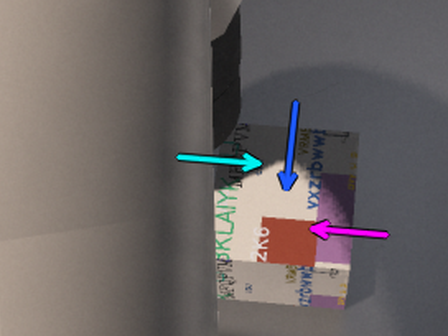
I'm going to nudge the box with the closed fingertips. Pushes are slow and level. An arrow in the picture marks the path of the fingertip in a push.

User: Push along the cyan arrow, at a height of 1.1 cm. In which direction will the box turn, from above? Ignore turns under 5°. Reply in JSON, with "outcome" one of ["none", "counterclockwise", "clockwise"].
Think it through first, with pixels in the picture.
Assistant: The push goes from (179, 157) to (258, 163).
In the picture, it goes mostly right.
The center of mass is at (283, 215). Projected to the push's height, it's at (283, 225).
The push's line passes above the center of mass.
Pushing right, above the center of mass, turns it clockwise.
Answer: {"outcome": "clockwise"}
